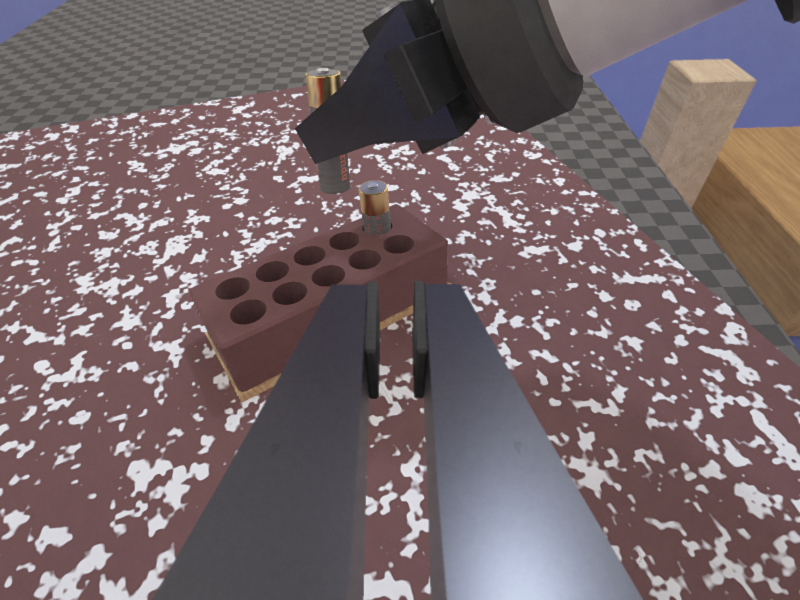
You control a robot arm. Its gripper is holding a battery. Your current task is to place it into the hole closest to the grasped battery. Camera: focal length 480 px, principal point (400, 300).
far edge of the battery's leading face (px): (334, 182)
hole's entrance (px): (344, 240)
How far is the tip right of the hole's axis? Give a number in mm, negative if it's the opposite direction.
-0.3
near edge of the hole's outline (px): (346, 249)
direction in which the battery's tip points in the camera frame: [0.02, 0.80, 0.60]
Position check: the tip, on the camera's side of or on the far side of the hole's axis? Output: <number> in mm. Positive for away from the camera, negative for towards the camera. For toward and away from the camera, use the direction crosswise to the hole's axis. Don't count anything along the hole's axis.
1.9
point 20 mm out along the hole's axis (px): (338, 206)
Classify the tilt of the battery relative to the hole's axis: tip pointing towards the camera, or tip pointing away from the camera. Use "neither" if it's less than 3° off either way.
towards
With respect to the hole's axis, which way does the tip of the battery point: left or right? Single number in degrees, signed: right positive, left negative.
-3
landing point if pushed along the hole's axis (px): (343, 238)
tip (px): (335, 188)
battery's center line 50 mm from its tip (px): (322, 72)
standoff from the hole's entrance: 28.7 mm
